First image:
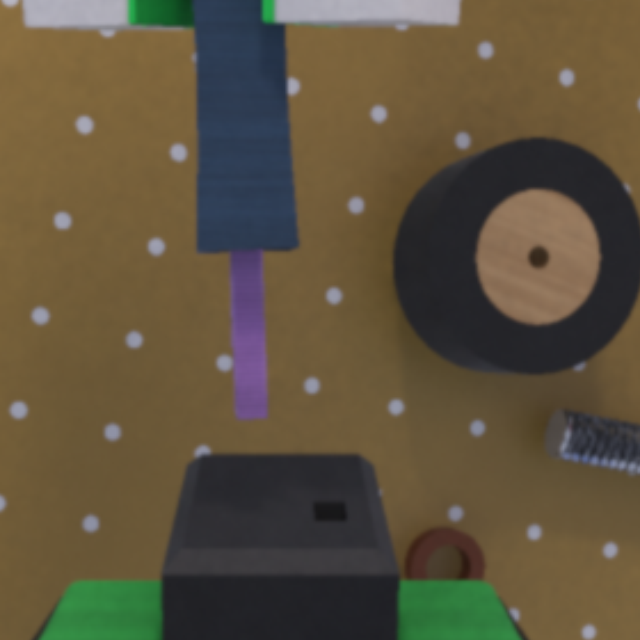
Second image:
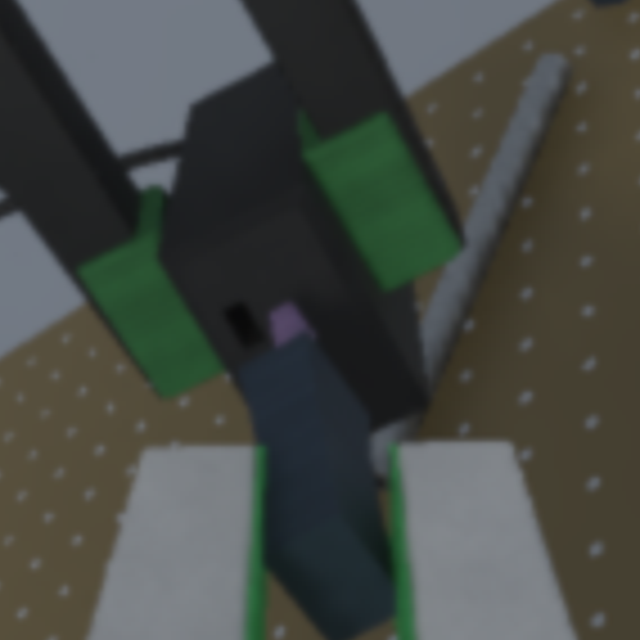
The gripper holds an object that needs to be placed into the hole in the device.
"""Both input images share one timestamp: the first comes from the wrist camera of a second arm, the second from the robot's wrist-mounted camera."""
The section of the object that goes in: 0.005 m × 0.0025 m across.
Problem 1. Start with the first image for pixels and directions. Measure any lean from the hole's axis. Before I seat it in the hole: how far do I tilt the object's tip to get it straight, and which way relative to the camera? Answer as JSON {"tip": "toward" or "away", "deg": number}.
{"tip": "away", "deg": 8.4}
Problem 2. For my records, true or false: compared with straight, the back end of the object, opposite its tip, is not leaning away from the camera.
False
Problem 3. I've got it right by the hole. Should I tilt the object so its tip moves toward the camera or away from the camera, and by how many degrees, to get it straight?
Tip away from the camera, 8.4°
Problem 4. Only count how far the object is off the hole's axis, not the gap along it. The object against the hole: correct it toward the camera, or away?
away
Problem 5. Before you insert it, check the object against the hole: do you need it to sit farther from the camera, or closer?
Farther
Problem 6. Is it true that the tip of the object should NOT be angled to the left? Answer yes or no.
no
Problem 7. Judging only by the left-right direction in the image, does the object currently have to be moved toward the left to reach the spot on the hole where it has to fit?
No
